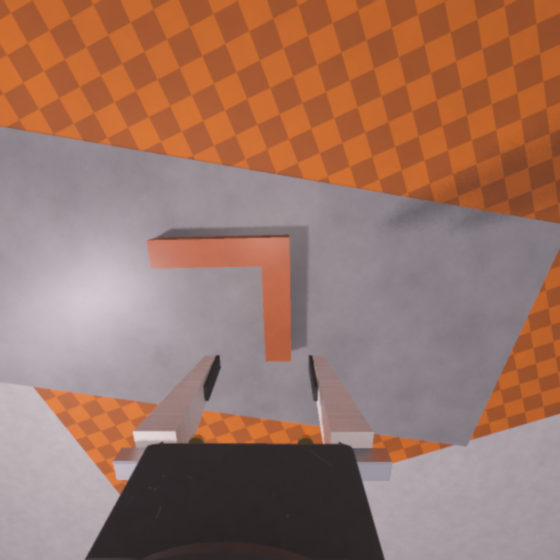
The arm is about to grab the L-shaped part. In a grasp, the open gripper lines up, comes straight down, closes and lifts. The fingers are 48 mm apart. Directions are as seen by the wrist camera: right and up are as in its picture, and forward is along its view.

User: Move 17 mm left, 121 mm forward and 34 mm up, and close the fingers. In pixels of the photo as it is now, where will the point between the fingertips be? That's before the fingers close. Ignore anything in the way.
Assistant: (254, 290)

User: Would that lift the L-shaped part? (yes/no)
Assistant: no

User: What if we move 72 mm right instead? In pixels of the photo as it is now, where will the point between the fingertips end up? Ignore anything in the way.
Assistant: (396, 361)

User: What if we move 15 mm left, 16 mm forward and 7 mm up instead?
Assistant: (240, 341)

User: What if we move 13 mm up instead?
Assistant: (264, 337)

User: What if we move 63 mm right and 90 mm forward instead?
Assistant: (341, 330)
